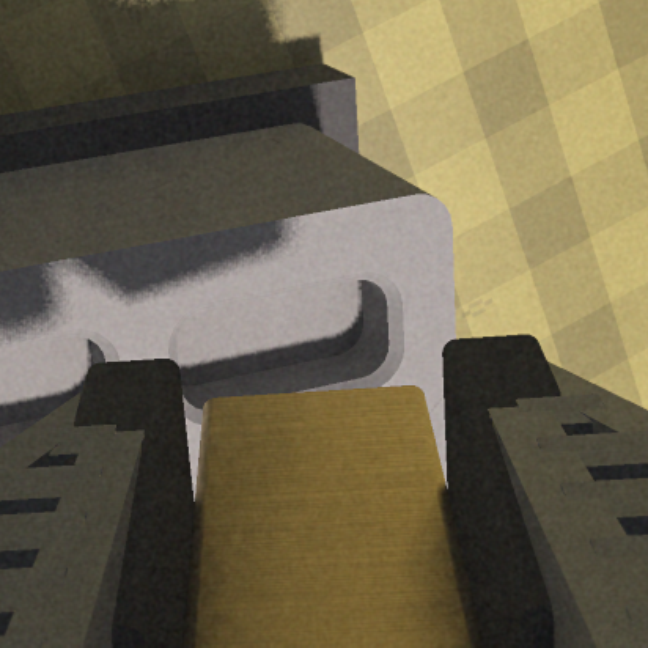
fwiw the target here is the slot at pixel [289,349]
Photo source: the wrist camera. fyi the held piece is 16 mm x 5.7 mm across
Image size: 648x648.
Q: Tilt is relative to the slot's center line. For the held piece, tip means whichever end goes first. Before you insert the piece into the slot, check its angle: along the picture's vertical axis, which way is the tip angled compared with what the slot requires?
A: Up

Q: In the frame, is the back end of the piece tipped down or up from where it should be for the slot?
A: down

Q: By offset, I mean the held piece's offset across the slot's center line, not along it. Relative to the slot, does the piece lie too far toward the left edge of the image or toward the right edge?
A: It lies too far toward the left edge.

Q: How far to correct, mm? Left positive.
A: -6 mm

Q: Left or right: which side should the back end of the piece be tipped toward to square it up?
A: Right

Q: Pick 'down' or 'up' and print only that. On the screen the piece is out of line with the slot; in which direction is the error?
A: up

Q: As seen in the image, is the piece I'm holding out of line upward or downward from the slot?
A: upward

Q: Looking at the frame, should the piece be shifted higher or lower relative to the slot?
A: Lower
